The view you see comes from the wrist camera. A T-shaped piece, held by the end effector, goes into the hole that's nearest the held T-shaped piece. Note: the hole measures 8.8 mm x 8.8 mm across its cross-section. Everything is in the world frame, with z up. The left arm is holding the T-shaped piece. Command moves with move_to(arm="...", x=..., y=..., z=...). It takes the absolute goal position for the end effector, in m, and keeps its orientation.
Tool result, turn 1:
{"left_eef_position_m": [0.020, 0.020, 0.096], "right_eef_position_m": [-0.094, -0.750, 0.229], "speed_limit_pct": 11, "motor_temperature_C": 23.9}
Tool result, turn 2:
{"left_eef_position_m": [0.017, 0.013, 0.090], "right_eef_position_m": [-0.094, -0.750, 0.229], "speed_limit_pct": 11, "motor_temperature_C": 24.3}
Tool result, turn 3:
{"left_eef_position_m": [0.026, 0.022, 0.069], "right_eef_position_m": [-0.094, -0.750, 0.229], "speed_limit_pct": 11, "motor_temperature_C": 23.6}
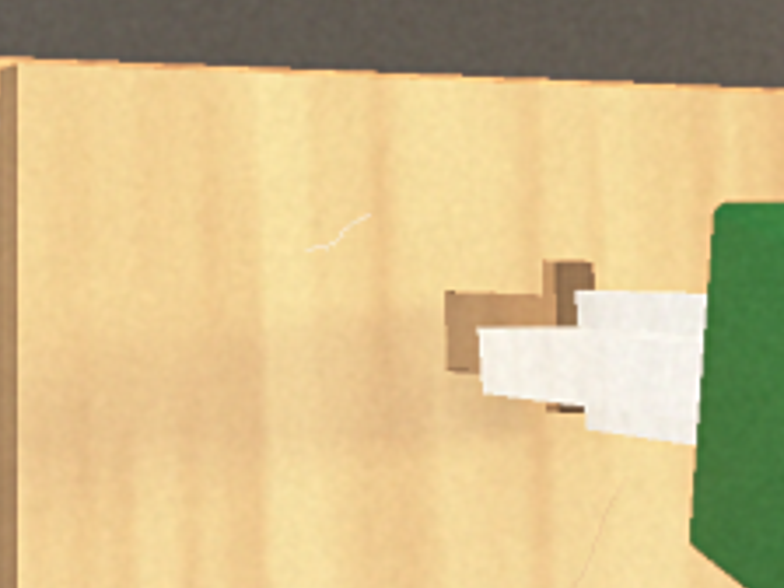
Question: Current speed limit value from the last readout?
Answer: 11%

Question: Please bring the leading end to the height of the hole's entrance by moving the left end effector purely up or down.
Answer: move_to(arm="left", x=0.026, y=0.022, z=0.067)

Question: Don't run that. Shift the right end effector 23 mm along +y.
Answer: move_to(arm="right", x=-0.094, y=-0.727, z=0.229)

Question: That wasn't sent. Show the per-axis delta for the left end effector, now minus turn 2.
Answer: [0.009, 0.009, -0.021]
